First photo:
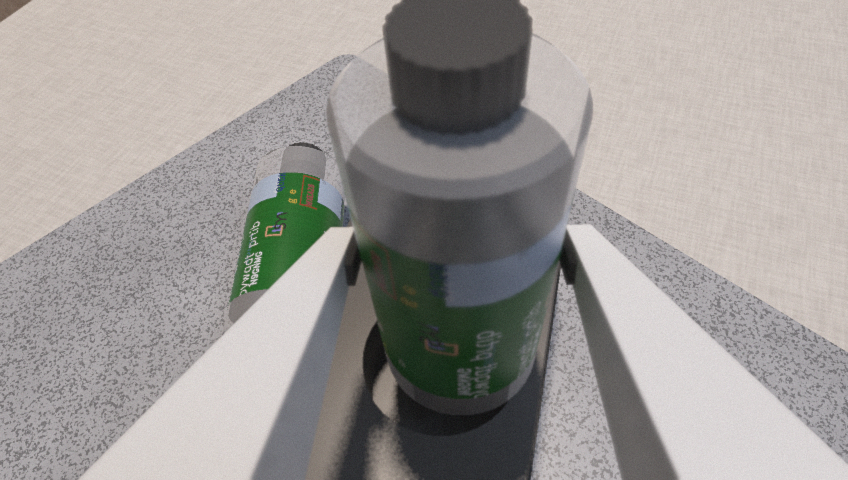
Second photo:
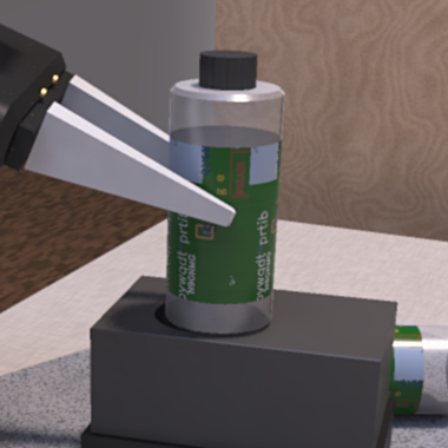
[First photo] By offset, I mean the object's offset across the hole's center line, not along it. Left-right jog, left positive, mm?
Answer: 5.8 mm
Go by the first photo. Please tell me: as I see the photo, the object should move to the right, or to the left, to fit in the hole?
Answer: To the left
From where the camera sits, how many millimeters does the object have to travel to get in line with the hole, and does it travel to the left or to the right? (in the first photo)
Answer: 5.8 mm, to the left
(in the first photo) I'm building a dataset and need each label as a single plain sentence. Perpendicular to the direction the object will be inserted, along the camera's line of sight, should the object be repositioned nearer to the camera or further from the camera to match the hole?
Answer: It should be repositioned nearer to the camera.
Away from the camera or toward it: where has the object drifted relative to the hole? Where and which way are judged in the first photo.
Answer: Away from it
